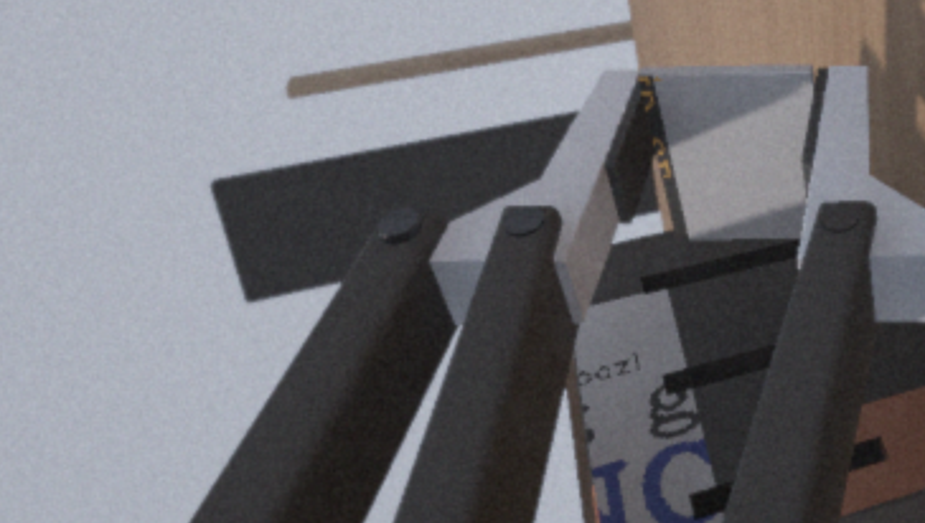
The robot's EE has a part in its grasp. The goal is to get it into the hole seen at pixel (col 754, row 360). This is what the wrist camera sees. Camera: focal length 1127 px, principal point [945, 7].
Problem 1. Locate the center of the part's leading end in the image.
[754, 234]

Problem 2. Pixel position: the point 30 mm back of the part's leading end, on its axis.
[727, 80]

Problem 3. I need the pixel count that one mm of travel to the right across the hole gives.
7.0

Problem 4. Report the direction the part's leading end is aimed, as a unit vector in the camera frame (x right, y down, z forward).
[0.03, 0.83, 0.56]

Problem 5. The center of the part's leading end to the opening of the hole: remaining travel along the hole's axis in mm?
8.9 mm

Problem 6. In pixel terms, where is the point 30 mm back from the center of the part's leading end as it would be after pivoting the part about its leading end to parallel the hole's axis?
[741, 73]

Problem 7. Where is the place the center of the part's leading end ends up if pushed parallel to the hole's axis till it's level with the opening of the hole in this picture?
[758, 277]

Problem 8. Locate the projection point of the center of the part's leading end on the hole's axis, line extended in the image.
[750, 316]

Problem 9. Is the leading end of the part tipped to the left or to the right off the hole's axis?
right

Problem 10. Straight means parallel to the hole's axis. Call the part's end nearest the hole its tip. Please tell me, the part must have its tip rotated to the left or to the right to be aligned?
To the left.

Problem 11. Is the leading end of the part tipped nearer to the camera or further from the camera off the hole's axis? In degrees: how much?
further, 3°

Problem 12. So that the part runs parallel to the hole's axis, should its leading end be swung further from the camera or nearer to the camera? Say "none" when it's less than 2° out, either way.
nearer

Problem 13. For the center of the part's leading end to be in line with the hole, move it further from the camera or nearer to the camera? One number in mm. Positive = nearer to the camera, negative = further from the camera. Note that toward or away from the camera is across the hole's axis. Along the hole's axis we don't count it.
16.9

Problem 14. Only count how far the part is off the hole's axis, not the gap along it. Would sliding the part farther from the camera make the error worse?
Yes

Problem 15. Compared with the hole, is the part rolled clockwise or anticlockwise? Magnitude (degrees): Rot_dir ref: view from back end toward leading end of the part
clockwise, 22°
